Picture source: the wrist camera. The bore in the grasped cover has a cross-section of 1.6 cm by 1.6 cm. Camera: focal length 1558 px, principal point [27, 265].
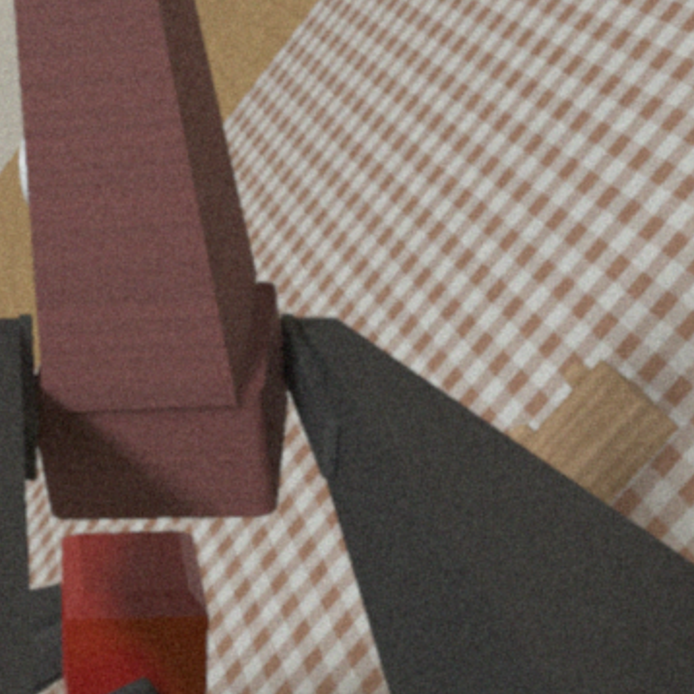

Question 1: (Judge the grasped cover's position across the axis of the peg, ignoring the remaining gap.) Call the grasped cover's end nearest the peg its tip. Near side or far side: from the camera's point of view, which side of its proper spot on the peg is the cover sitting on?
Near side
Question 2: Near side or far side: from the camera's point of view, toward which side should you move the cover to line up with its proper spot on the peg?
Far side
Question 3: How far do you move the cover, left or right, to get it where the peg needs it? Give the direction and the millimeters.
4.5 mm left
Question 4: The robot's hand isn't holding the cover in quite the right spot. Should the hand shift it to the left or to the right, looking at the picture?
It should shift it to the left.
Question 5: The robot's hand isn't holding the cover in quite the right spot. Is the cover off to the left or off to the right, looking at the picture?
It's off to the right.
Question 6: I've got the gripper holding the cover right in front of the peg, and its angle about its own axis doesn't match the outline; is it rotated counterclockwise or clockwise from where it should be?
It's rotated 13° clockwise from where it should be.
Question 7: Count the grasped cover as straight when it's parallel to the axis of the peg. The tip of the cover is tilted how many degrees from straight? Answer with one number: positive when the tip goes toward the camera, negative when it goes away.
-3°
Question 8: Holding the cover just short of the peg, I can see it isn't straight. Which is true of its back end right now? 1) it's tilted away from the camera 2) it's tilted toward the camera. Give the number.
2
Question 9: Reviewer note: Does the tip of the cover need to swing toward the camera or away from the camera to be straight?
The tip needs to swing 3° toward the camera.
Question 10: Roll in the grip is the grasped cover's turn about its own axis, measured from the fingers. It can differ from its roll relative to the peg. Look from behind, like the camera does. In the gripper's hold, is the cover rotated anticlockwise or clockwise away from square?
It's rotated clockwise by 13 degrees.
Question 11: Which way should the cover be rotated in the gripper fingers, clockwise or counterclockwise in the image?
Counterclockwise
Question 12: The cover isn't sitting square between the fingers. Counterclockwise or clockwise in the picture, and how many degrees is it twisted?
Clockwise, 13°
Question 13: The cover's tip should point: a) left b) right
a
